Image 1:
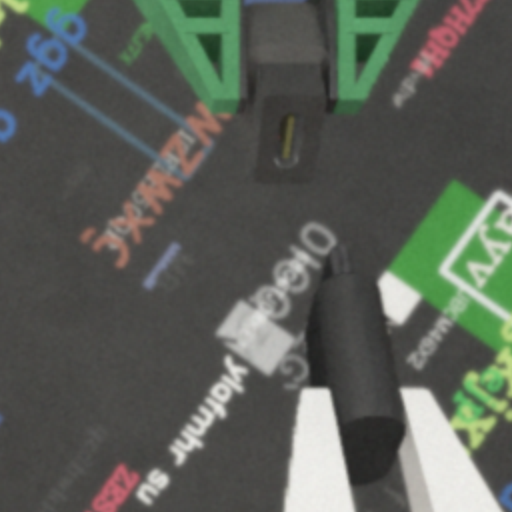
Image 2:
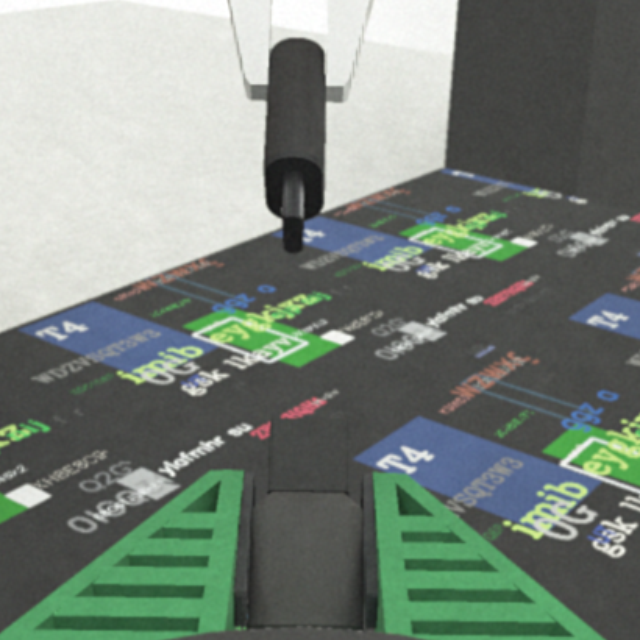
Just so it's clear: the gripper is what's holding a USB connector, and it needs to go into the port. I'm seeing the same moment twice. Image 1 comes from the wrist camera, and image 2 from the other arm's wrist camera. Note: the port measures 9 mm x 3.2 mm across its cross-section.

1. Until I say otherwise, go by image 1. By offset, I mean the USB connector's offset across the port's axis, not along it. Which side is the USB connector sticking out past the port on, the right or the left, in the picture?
right
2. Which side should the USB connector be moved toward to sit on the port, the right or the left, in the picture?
left
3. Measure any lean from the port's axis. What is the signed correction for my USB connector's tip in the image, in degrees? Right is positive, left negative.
-2°
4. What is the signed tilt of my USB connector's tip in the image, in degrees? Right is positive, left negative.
2°
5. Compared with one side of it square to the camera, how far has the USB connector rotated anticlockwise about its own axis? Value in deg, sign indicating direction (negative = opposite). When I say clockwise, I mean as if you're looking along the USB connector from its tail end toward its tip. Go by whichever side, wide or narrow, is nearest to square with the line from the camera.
-17
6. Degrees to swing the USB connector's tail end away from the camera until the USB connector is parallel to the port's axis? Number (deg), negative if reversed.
-5
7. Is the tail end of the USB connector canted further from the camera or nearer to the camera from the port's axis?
further
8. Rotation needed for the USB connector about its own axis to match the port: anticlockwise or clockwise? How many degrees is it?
anticlockwise, 1°
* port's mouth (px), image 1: [289, 141]
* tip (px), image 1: [333, 267]
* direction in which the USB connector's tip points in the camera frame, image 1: [0.00, -0.81, 0.59]
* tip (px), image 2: [292, 235]
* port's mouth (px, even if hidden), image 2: [309, 443]
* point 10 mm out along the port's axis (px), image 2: [310, 361]
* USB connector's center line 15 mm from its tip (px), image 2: [295, 141]
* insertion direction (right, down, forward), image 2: [-0.01, 0.86, -0.50]
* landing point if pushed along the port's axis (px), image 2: [286, 441]
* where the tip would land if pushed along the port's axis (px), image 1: [307, 138]
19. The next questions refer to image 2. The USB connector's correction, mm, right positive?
3 mm
